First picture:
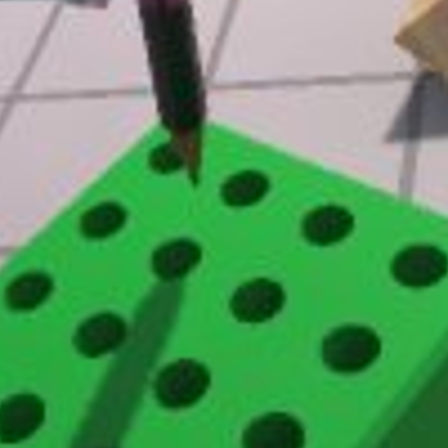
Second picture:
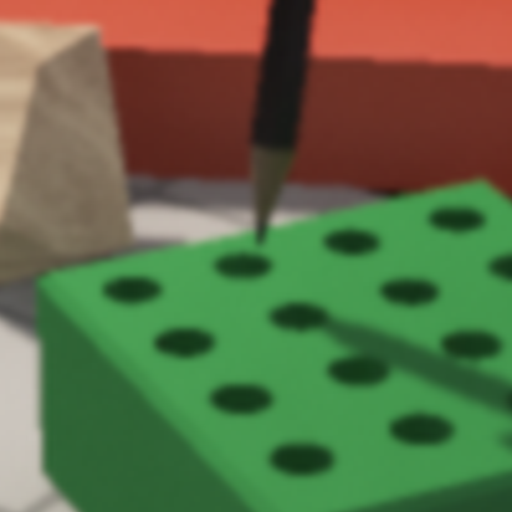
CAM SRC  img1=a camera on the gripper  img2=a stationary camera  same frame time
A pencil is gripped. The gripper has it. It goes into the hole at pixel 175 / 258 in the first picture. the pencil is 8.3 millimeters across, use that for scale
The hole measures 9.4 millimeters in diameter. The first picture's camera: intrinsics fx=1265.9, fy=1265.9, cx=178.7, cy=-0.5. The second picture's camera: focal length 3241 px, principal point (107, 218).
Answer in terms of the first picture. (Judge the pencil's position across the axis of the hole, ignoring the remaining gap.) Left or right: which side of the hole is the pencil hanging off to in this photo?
right

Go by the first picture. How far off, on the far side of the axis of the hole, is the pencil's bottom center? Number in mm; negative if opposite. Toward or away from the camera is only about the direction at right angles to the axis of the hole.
6.9

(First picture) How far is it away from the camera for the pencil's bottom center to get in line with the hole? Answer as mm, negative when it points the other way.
-6.9

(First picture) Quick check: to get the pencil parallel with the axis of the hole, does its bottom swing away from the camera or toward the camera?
toward
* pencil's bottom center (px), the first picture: (196, 185)
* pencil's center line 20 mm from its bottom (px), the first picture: (181, 102)
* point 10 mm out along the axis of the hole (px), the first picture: (159, 217)
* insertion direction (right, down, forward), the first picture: [0.26, 0.80, 0.54]
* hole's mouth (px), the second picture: (299, 316)
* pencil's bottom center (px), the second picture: (259, 245)
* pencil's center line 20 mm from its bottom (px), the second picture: (276, 120)
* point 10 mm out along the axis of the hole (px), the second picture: (299, 256)
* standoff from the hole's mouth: 7.6 mm
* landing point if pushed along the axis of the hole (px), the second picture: (258, 290)
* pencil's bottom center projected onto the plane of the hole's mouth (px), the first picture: (207, 216)
